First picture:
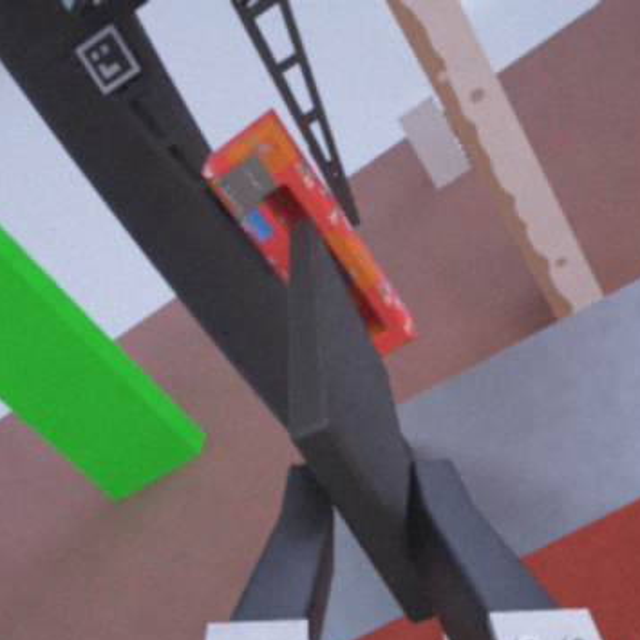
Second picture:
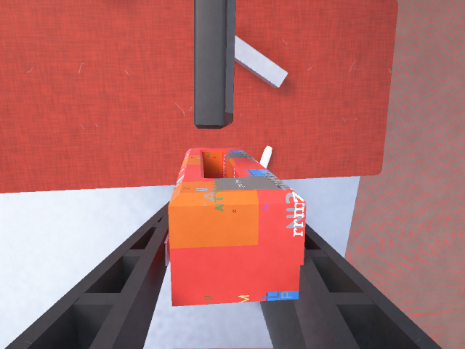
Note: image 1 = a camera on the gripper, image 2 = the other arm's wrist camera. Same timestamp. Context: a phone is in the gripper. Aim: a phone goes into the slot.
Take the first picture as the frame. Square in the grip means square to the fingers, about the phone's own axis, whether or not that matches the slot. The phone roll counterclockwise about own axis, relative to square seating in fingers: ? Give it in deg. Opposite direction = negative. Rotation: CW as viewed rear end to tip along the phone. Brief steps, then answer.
Across its tip, its midline runs from (332, 306) to (348, 299)
Square in the fingers, that would run from (331, 303) to (349, 302)
So it's rolled about 25° counterclockwise
So: +25

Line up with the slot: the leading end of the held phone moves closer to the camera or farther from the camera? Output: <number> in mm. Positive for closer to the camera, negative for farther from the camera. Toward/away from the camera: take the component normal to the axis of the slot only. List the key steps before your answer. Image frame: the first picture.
The first picture: tip at (340, 302), slot at (329, 270)
The second picture: tip at (218, 125), slot at (216, 159)
Let g be the gap along the axis, d the offset away from the first picture's camera, and s the offset to the right in the first picture
s ≈ 2.0 mm
In the first picture it looks 12.2 mm out along the axis: 0.39 g + 0.92 d - 0.01 s = 12.2
In the second picture it looks 13.5 mm out along the axis: 0.99 g + 0.13 d + 0.05 s = 13.5
Solving: g = 12.5 mm, d = 8.0 mm
So: +8.0

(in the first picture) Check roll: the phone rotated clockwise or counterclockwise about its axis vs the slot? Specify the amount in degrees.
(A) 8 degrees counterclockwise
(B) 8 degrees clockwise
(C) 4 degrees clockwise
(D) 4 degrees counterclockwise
B

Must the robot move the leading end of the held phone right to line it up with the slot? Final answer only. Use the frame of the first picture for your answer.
No
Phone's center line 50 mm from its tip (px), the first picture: (351, 375)
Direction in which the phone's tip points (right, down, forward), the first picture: [-0.04, -0.60, 0.80]
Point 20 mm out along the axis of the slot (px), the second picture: (215, 105)
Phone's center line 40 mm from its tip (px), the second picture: (220, 17)
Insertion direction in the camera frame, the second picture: [0.00, 0.98, 0.18]
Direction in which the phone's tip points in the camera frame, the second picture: [-0.02, 0.98, 0.18]
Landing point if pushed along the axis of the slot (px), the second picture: (218, 156)
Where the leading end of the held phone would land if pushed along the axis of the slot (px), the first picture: (338, 288)

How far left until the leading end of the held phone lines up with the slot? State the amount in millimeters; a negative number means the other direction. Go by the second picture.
+0.9

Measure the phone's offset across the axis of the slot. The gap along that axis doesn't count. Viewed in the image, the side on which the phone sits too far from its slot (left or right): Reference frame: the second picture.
Right
